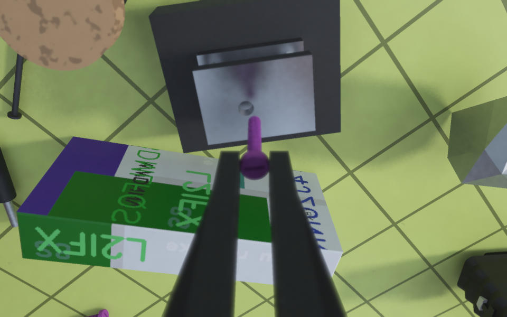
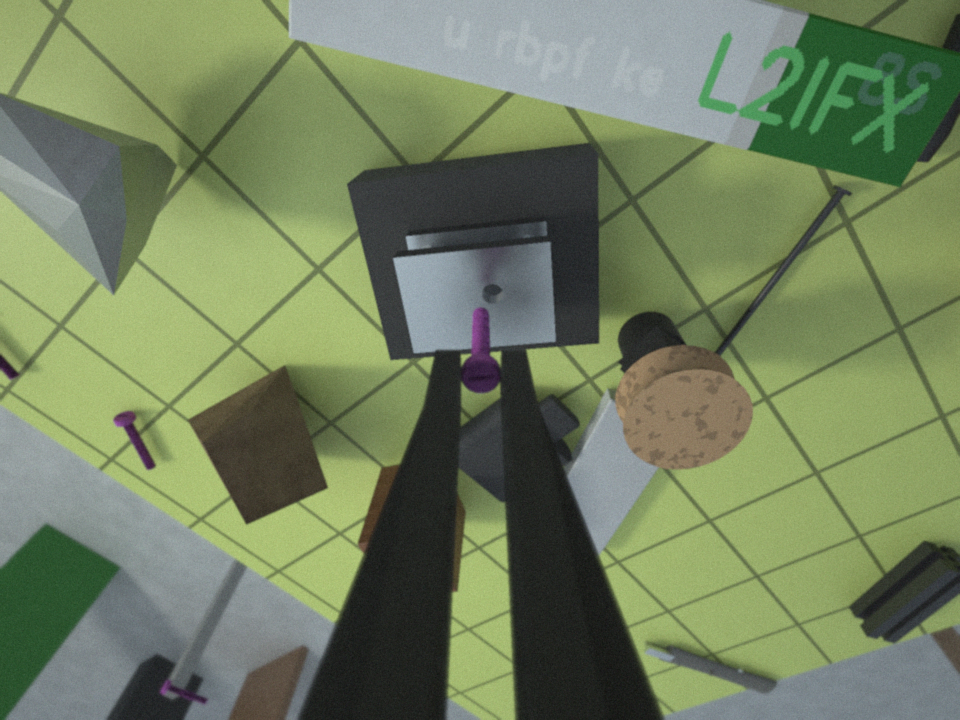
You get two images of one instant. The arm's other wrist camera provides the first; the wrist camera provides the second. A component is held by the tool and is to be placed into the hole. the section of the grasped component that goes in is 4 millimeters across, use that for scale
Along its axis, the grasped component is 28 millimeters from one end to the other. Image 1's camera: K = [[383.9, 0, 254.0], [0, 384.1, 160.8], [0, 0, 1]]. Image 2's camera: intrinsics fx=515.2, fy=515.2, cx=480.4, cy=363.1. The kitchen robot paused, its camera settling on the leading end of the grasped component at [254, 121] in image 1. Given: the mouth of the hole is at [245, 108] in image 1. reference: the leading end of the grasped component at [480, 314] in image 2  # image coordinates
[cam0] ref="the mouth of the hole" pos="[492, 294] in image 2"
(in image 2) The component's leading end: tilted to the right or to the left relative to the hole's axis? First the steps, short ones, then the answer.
Leading end at [480, 314]
20 mm back along its center line: [480, 357]
If it were straight, that would be at [475, 357]
The difference has a component of 5.3 px to the right
At about 4.97 px/mm, that's 5.3 / 4.97 = 1.1 mm
Its tail end leans asin(1.1 / 20) = 3° that way, so its leading end points to the left
Answer: Left
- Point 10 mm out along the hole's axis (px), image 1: [247, 121]
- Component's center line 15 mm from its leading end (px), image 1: [254, 144]
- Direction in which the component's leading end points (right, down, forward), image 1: [0.00, -0.52, 0.86]
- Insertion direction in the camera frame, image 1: [-0.05, -0.52, 0.85]
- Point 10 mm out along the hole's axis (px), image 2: [490, 311]
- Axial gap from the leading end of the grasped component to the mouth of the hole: 11.1 mm
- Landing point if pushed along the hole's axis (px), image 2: [483, 295]
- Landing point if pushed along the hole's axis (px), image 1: [252, 107]

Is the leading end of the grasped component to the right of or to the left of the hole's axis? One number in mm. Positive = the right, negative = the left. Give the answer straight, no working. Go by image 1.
2.3

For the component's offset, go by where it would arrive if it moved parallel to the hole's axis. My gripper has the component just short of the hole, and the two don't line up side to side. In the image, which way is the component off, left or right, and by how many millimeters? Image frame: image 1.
Right, 2.3 mm
